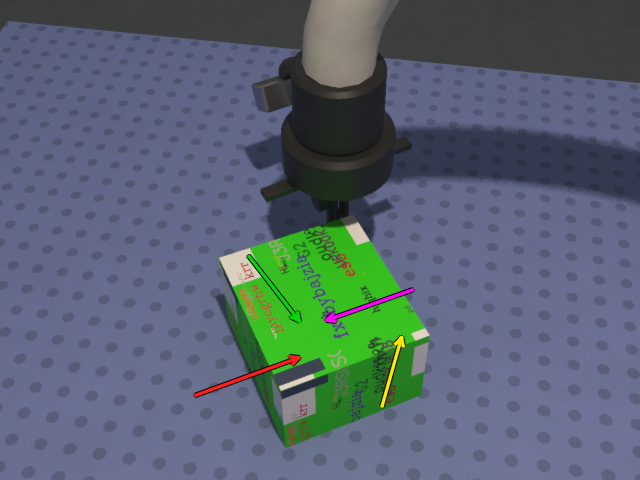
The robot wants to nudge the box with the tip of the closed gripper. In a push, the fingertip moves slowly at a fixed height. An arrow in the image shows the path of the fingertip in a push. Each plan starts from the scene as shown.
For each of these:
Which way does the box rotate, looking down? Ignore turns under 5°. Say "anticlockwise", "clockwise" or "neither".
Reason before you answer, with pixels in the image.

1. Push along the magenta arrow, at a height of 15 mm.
Center of mass: (320, 327)
Path: (412, 289) to (326, 320)
Looking along the push, its line passes 21 mm right of the center of mass.
Pushing on the right turns it counterclockwise.
Answer: anticlockwise

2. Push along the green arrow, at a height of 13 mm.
Center of mass: (320, 327)
Path: (248, 256) to (299, 320)
Looking along the push, its line passes 1 mm right of the center of mass.
That leaves almost no lever to turn it.
Answer: neither

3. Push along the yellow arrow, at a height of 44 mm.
Center of mass: (320, 327)
Path: (382, 406) to (401, 337)
Looking along the push, its line passes 61 mm right of the center of mass.
Pushing on the right turns it counterclockwise.
Answer: anticlockwise
